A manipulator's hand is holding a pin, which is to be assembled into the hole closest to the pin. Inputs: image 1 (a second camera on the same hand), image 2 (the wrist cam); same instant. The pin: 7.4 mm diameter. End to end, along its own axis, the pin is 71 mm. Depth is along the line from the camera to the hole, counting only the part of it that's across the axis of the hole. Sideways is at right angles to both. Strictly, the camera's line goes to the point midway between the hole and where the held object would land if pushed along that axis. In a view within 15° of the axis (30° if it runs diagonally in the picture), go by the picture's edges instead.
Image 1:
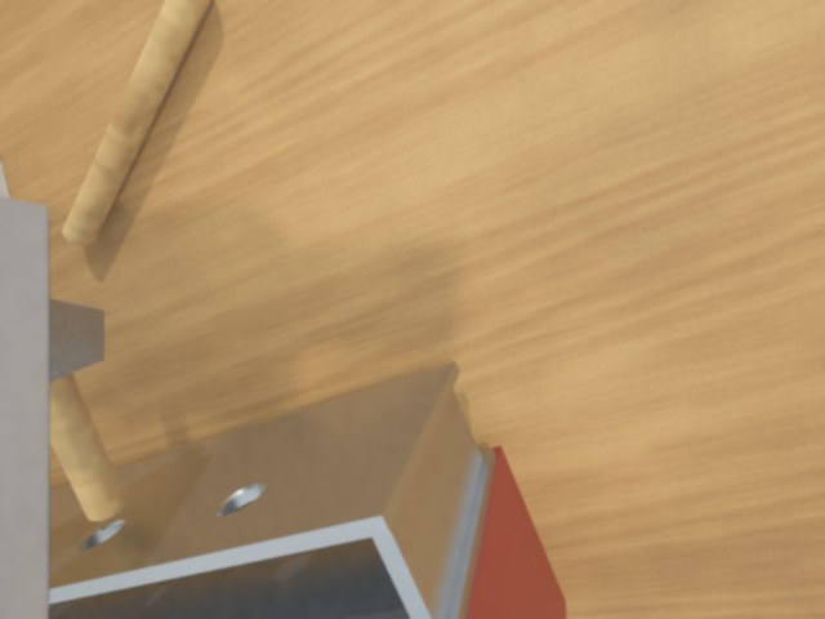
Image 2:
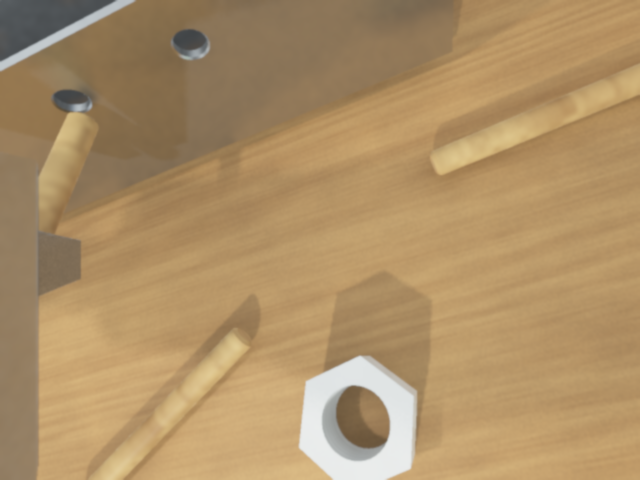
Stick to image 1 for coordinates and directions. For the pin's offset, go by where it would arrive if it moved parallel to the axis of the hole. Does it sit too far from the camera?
Yes.

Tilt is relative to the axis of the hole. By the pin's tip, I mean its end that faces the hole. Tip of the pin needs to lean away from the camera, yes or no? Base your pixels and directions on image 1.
No

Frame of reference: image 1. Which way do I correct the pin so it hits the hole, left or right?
left

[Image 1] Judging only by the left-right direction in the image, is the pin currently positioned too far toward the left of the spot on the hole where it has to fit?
No

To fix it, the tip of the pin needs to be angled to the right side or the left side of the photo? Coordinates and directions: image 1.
It needs to be angled to the right side.

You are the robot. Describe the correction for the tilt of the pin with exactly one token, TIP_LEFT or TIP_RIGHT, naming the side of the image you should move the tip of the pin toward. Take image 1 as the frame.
TIP_RIGHT

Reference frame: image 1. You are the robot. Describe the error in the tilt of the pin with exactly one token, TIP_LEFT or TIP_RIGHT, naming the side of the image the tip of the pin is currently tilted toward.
TIP_LEFT
